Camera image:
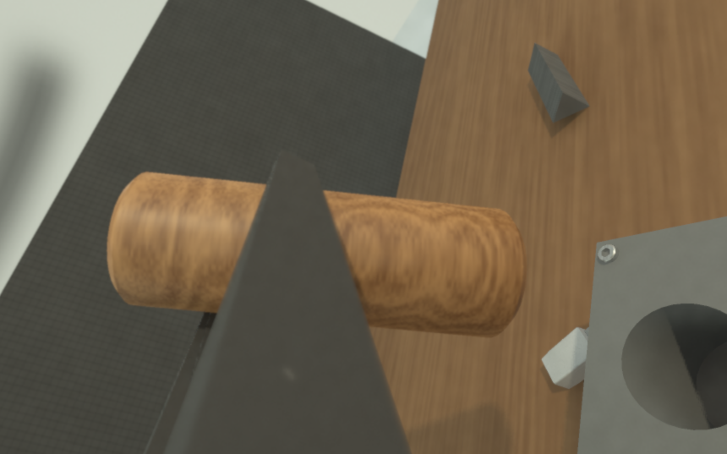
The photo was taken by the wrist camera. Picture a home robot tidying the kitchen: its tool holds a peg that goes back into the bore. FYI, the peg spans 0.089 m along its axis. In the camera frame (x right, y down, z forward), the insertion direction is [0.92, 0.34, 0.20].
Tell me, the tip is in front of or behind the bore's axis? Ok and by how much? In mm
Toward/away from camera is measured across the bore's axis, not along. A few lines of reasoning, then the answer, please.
Tip at (495, 272), bore at (682, 363)
Gap along the axis ≈ 58.5 mm
Pushed straight in, it lands at (670, 339)
Its miss has a component of 19.6 px away from the viewer
Scale that way ≈ 4.07 px/mm
Offset = 19.6 / 4.07 = 4.8 mm
So: 4.8 mm behind

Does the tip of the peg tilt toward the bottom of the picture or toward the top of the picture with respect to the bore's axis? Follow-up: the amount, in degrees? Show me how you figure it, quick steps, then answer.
Tip at (495, 272)
50 mm back along its center line: (296, 253)
If it were straight, that would be at (310, 202)
The difference has a component of 54.2 px toward the bottom of the picture
At about 4.25 px/mm, that's 54.2 / 4.25 = 12.8 mm
Its back end leans asin(12.8 / 50) = 15° that way, so its tip points toward the top of the picture
So: 15 deg up

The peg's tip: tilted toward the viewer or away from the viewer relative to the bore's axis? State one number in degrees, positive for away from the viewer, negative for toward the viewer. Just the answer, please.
-9

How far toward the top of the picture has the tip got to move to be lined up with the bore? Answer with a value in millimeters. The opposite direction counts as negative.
-4.8

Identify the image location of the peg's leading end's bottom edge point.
(488, 327)

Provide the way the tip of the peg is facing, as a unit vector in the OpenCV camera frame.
[0.99, 0.10, 0.04]
